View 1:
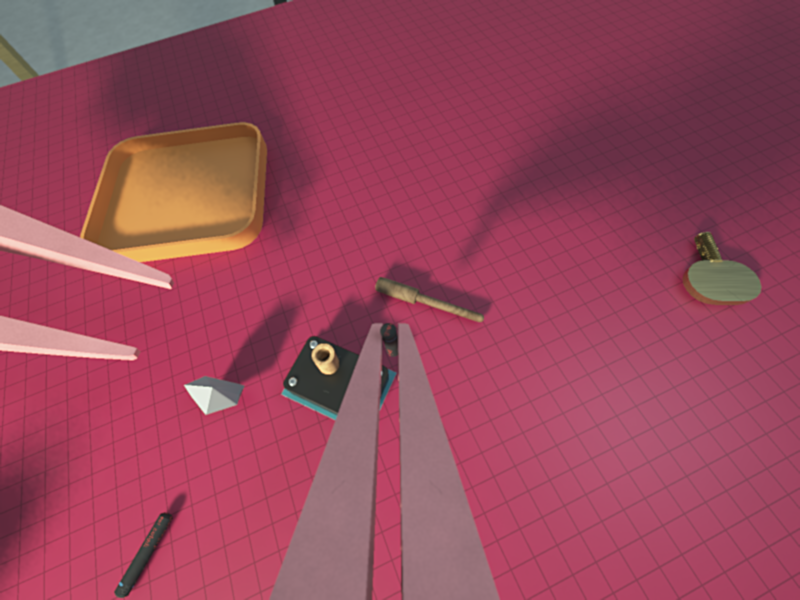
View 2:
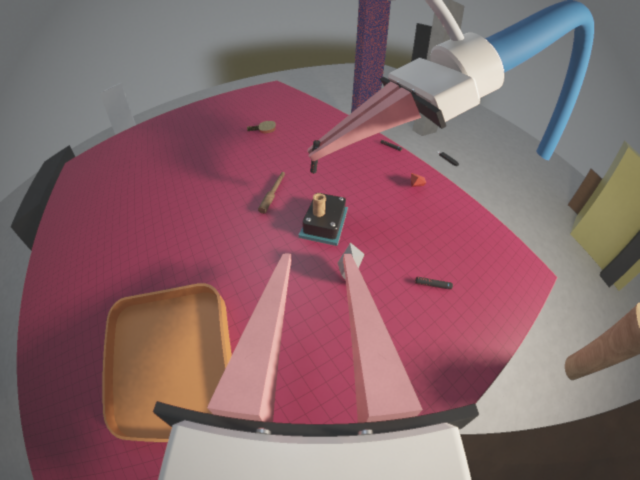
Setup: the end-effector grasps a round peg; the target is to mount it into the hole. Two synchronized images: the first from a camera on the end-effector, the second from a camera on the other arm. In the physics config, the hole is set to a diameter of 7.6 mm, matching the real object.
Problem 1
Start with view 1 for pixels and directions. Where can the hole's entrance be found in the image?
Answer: [323, 354]
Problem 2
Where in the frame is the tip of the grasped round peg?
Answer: [393, 350]
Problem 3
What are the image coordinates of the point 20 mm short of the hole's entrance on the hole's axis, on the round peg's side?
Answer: [315, 342]
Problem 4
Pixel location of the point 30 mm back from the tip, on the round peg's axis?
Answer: [389, 335]
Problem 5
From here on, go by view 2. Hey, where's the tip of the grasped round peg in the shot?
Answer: [313, 172]
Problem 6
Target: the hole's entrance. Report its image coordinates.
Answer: [319, 197]
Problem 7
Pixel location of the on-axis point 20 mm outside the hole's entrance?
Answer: [319, 179]
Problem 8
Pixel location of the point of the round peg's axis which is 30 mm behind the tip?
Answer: [316, 148]
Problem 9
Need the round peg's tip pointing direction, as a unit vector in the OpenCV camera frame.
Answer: [-0.11, 0.65, 0.75]
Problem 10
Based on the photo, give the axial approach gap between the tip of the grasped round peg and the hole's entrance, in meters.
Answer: 0.0052 m
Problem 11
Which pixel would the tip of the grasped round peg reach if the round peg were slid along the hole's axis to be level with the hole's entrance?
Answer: [313, 176]
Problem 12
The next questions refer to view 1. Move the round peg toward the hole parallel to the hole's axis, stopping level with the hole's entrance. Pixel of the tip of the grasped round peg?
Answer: [393, 353]
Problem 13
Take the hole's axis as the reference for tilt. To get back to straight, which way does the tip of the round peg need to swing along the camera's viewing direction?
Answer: Toward the camera
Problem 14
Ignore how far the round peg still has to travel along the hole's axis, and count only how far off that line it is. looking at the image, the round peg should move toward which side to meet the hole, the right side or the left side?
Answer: the left side
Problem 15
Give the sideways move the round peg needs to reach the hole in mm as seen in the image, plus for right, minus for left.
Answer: -36.3 mm
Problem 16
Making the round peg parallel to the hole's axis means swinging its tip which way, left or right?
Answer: Left
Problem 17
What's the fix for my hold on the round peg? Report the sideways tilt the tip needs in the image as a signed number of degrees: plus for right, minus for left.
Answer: -5°
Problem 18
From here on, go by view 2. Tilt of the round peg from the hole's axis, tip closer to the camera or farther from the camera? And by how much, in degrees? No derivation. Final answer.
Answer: Farther, 3 degrees
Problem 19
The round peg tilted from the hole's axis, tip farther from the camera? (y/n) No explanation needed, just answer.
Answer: Yes
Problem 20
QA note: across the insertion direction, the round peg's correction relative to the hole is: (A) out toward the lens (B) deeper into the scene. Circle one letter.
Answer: A
